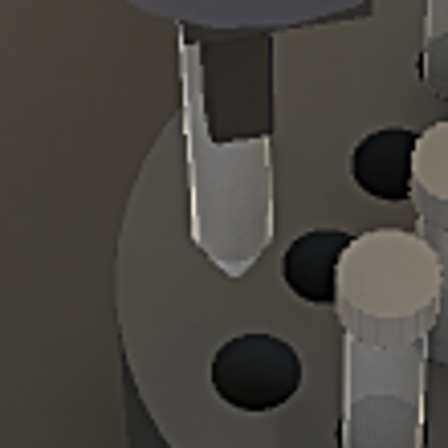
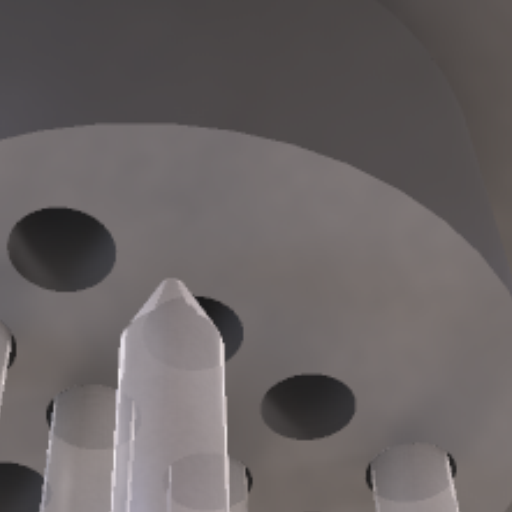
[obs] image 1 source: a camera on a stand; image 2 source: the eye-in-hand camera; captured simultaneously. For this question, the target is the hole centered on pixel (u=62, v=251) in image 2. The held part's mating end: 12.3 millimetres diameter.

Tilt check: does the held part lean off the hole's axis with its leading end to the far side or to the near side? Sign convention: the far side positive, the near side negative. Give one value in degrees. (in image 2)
1
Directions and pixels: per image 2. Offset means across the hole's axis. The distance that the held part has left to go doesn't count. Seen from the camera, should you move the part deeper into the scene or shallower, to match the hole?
Deeper
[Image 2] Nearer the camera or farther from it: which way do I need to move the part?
Farther from it.
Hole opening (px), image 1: (256, 372)
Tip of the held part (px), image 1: (235, 268)
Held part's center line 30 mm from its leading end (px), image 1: (229, 158)
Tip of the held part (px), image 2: (172, 287)
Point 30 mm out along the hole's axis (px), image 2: (38, 419)
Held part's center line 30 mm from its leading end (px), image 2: (170, 467)
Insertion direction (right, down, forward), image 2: [-0.01, -0.68, 0.73]
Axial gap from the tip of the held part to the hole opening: 8 mm
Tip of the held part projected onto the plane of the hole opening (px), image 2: (173, 248)
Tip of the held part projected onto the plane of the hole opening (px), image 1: (236, 295)
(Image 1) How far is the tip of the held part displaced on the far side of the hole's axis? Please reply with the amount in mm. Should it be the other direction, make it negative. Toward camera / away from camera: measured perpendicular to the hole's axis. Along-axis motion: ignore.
14
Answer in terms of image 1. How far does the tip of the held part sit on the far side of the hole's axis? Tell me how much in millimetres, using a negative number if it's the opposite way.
14
